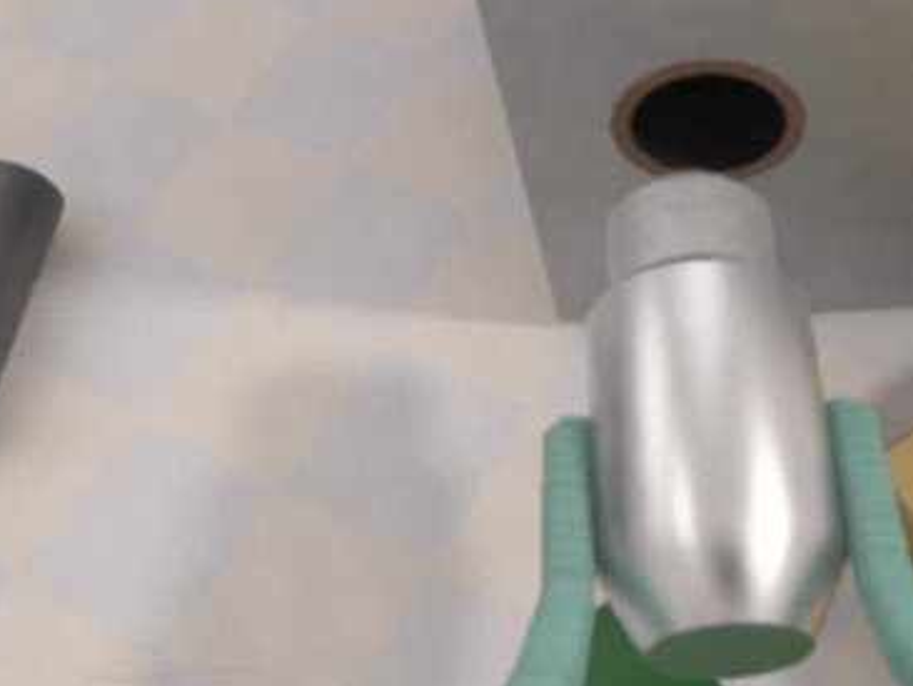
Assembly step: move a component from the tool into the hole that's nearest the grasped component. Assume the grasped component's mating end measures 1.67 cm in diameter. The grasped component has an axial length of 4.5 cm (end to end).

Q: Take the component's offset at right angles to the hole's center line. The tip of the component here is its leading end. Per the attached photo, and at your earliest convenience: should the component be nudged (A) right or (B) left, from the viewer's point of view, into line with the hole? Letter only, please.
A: A

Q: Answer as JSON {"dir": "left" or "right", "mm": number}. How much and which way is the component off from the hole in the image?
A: {"dir": "left", "mm": 2.6}

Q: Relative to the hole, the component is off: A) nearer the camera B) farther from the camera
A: A

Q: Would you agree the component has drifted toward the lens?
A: Yes

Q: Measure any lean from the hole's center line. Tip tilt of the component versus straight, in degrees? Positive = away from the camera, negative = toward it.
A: -2°

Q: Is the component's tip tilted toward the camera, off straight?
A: Yes.

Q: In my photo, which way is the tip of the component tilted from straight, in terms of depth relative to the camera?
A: Toward the camera

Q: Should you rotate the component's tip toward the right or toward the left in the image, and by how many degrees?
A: Toward the right, 3°

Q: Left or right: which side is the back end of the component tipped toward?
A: Right

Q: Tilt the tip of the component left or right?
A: Right
